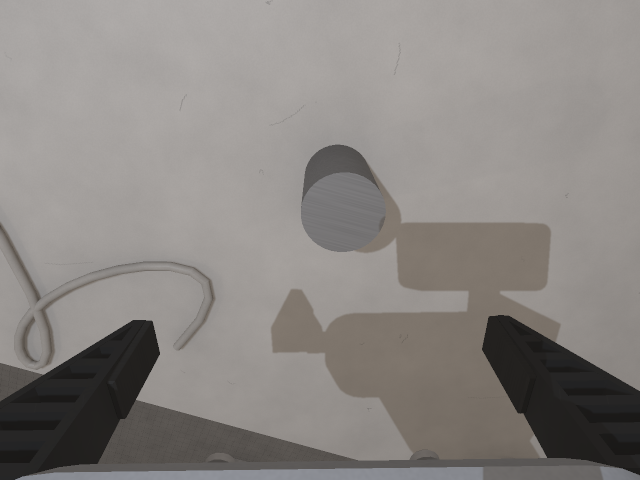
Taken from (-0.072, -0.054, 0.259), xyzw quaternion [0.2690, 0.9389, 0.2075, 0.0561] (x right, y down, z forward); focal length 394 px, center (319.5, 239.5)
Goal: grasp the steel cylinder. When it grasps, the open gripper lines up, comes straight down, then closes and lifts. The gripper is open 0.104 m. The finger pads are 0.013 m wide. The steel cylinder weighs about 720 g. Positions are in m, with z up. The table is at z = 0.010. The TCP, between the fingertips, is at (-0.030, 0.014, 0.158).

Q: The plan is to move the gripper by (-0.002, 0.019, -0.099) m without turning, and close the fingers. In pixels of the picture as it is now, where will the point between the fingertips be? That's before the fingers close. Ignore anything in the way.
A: (339, 245)

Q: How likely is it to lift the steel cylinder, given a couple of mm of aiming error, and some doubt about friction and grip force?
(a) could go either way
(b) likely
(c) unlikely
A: c
